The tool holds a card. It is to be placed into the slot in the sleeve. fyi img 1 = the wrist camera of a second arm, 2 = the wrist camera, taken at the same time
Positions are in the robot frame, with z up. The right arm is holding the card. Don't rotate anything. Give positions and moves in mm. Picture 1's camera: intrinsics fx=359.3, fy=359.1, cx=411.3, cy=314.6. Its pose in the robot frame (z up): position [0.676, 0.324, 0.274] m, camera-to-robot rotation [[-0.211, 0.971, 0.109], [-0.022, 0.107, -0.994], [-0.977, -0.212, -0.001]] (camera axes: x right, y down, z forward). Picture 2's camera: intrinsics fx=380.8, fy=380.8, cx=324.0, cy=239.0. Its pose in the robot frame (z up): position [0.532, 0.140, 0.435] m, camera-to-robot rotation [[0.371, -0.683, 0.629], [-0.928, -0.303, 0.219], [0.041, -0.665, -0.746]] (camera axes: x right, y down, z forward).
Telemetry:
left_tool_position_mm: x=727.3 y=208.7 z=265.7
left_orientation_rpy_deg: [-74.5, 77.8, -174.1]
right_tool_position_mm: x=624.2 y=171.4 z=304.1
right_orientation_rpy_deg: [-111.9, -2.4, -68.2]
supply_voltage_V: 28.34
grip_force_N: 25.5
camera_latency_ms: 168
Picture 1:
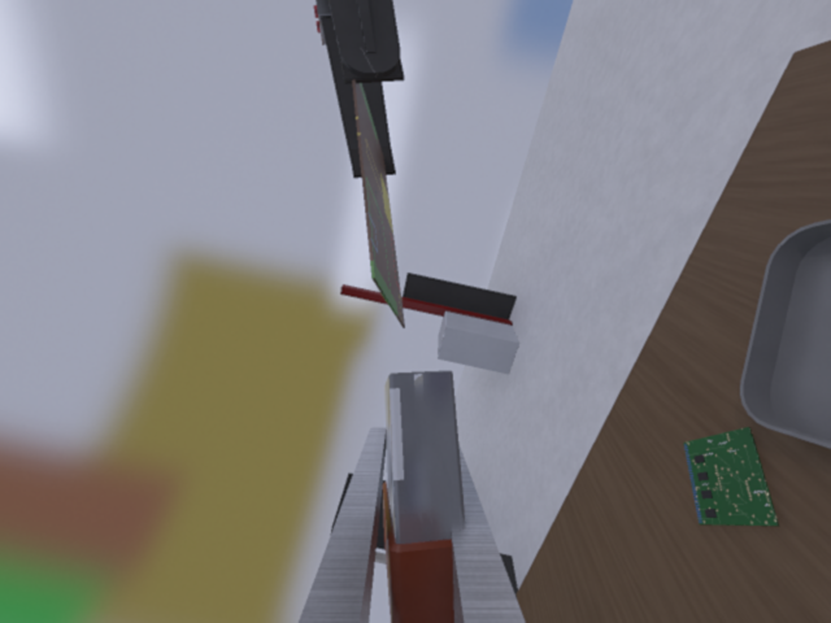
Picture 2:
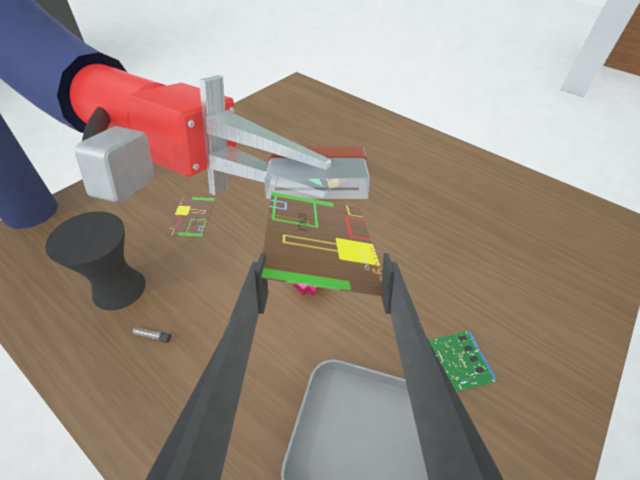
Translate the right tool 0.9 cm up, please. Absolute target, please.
x=624.2 y=171.4 z=313.1
